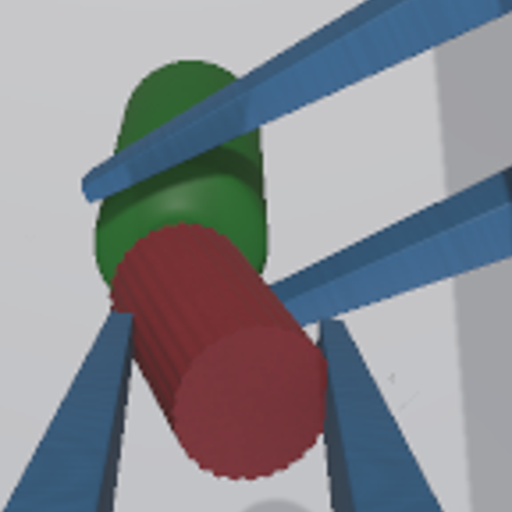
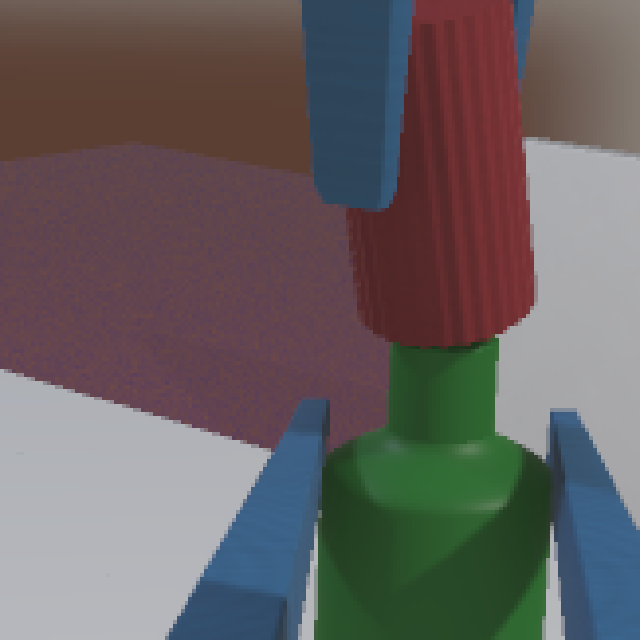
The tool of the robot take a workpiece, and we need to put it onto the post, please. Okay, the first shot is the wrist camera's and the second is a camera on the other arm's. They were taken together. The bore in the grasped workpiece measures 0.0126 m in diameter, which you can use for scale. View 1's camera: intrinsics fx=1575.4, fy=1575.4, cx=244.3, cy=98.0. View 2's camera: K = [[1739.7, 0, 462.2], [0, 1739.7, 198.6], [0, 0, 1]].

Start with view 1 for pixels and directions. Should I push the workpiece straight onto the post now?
No. Swing the workpiece's tail end 16 degrees left, pivoting on its leading end. Then push it straight on.
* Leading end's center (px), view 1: (179, 290)
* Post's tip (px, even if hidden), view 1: (177, 282)
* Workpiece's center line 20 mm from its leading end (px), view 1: (224, 358)
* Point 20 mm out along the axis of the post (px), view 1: (172, 346)
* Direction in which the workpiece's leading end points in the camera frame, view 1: [-0.28, -0.26, 0.92]
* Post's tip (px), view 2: (444, 335)
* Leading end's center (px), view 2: (447, 302)
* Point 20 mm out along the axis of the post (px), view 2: (455, 134)
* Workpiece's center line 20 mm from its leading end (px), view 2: (427, 112)
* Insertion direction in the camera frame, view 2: [-0.05, 0.98, 0.19]
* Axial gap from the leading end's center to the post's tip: 4 mm
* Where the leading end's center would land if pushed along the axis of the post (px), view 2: (445, 337)
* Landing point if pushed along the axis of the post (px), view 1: (180, 280)
